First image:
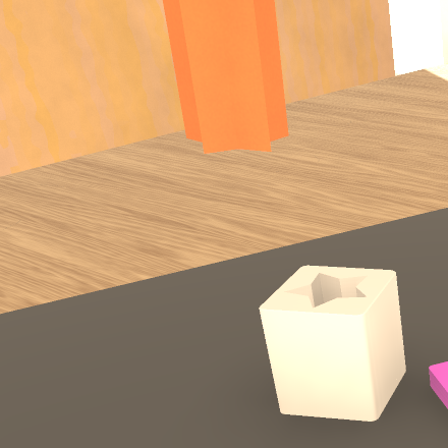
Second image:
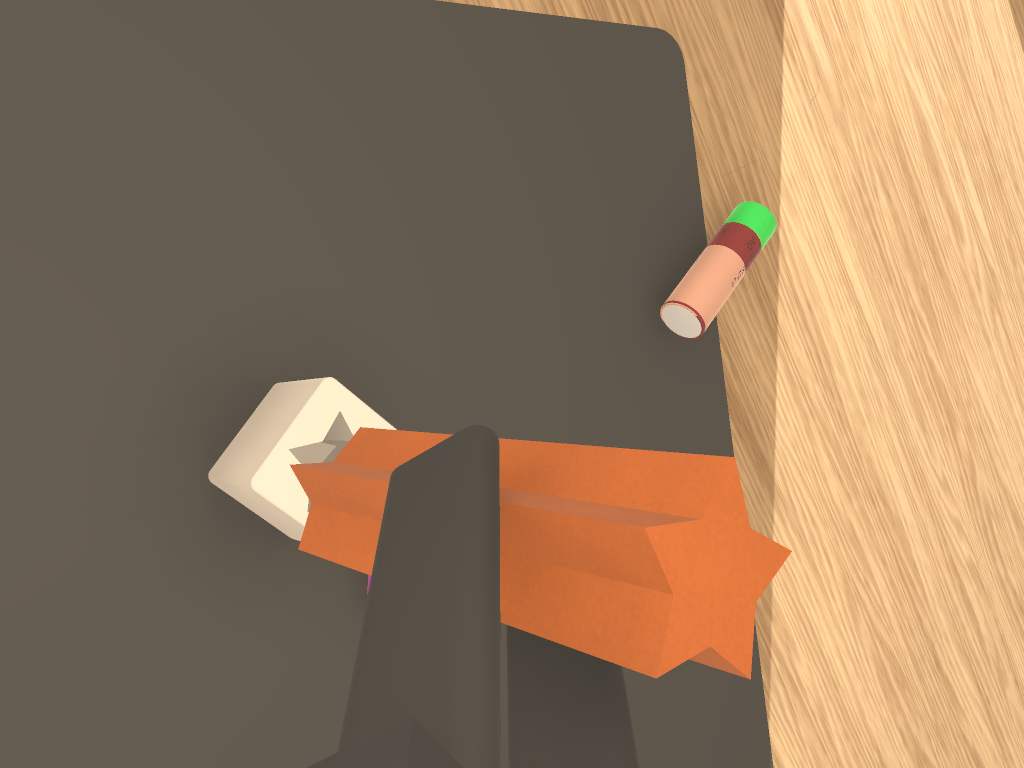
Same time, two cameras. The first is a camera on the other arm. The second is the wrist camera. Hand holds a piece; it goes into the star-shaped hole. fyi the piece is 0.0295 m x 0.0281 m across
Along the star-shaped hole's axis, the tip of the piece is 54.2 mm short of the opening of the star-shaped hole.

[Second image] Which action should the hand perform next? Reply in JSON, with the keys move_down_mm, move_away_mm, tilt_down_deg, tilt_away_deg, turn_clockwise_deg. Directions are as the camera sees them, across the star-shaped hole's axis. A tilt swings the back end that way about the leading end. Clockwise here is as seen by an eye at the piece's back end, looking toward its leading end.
{"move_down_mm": -7.2, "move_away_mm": 20.6, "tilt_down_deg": -2, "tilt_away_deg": -3, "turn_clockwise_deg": -10}
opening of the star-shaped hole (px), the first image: [330, 288]
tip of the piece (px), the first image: [238, 141]
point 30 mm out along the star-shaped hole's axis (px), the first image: [317, 204]
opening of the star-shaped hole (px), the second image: [339, 465]
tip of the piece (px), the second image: [347, 496]
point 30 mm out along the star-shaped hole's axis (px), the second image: [386, 470]
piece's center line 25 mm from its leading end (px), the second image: [404, 509]
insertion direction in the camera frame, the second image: [-0.56, 0.04, 0.82]
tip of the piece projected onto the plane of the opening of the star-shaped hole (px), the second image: [265, 482]
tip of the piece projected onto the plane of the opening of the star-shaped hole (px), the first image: [270, 305]
